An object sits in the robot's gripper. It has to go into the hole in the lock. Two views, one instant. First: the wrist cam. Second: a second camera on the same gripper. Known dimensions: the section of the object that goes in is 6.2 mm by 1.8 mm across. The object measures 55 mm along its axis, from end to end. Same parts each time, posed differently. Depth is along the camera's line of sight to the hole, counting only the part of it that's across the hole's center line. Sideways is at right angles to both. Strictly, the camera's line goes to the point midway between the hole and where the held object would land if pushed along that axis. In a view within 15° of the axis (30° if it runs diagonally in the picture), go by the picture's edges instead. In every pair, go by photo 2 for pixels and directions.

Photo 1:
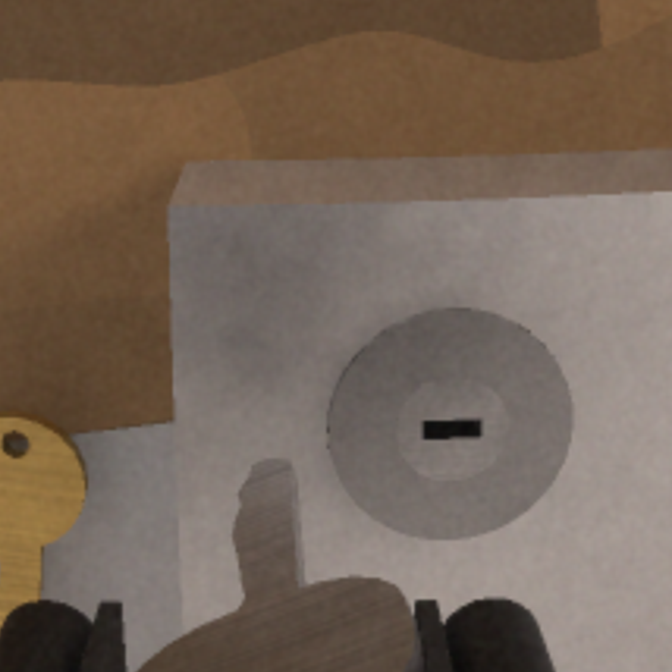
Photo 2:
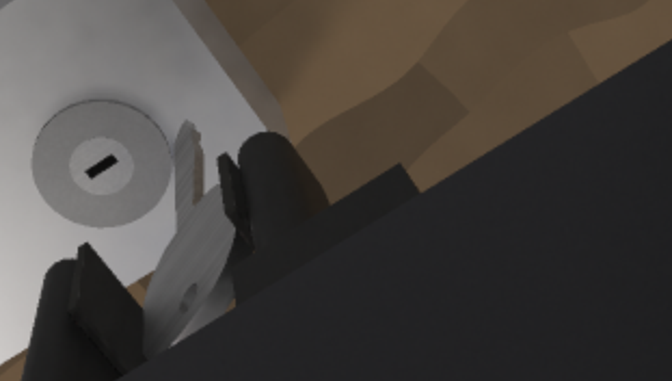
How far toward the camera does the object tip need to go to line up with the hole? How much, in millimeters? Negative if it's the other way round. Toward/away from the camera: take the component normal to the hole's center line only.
-13.1

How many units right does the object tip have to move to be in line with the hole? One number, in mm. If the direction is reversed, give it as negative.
-15.4

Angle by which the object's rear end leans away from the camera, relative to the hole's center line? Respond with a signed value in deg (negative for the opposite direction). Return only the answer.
0

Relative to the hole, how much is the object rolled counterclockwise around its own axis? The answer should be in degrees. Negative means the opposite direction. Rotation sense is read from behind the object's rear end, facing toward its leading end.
23

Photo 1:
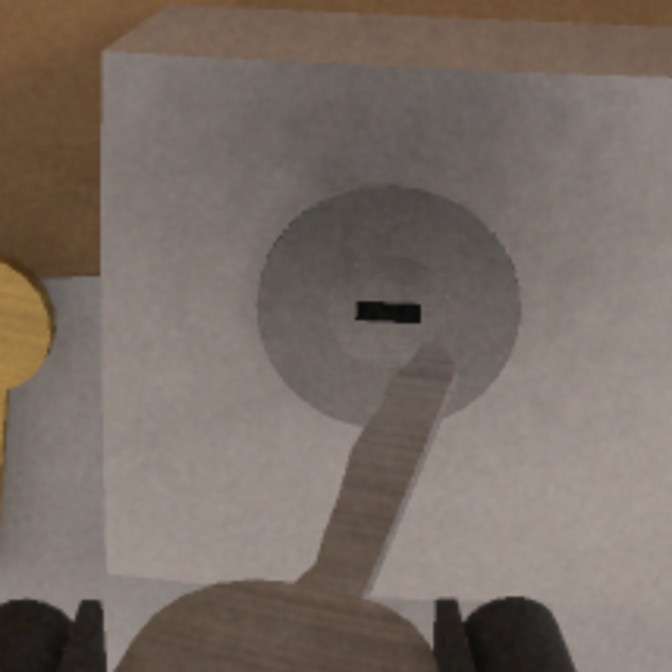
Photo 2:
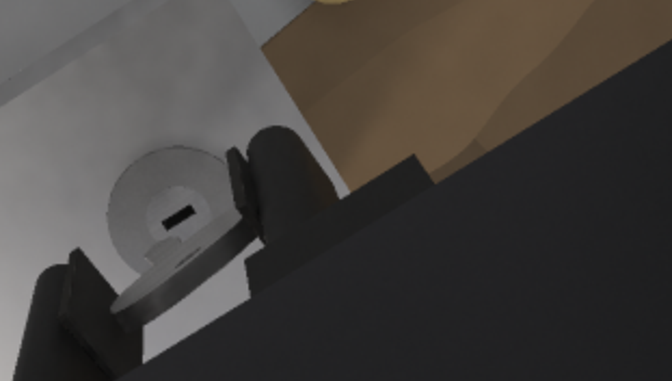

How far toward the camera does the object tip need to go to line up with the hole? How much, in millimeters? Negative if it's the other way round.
1.8

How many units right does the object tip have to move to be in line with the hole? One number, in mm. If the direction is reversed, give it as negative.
4.0

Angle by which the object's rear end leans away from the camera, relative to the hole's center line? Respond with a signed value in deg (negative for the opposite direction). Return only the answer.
-20

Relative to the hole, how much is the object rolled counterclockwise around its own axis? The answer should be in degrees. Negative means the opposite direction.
3

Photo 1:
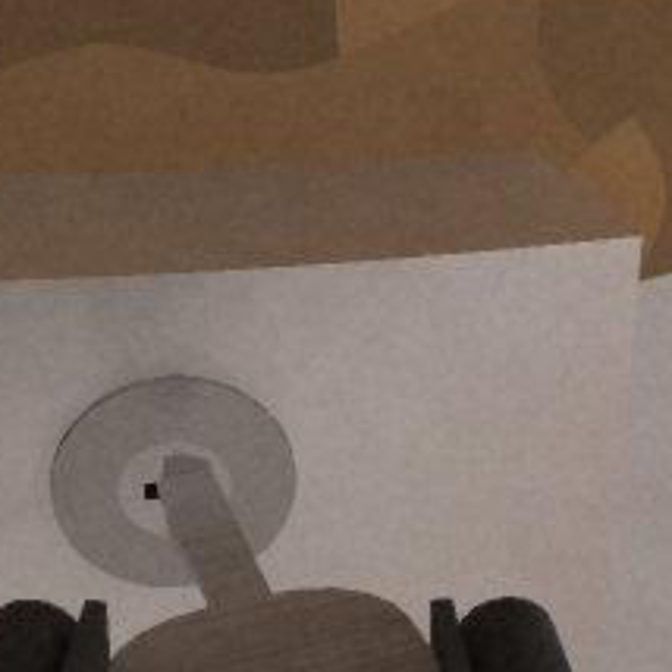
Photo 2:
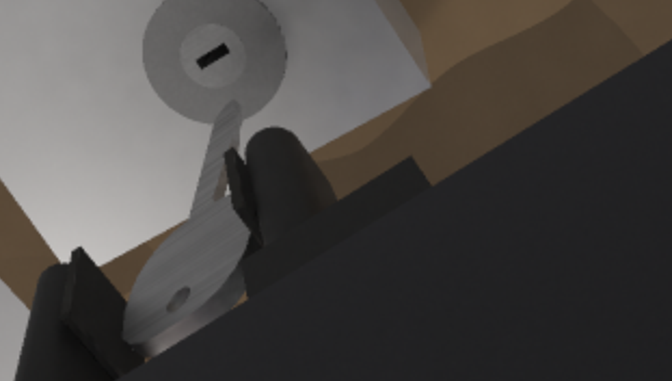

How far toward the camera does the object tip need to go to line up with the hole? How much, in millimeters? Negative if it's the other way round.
3.7

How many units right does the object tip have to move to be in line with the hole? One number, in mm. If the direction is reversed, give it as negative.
-7.1

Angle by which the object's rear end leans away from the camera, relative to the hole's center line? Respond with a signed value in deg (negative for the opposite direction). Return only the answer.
7

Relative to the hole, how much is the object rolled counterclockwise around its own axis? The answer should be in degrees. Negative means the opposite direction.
7
